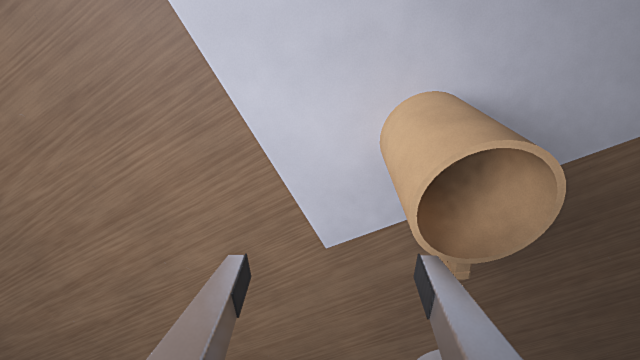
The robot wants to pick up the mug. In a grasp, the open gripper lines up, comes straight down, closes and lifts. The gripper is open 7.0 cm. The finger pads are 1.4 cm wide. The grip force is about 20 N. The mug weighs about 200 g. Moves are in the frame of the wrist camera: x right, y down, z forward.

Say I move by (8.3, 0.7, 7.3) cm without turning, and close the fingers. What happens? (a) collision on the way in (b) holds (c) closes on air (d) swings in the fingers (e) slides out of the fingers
b

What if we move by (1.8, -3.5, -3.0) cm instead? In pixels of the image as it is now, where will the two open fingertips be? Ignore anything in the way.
(283, 184) and (505, 182)

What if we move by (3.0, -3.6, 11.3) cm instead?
(319, 180) and (405, 180)

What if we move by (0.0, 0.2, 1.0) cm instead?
(254, 262) and (408, 262)

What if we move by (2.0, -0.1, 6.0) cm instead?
(303, 235) and (414, 235)

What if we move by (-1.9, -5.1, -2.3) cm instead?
(178, 139) and (380, 136)

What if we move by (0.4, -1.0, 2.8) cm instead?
(270, 229) and (405, 229)

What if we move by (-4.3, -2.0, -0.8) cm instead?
(137, 220) and (313, 220)
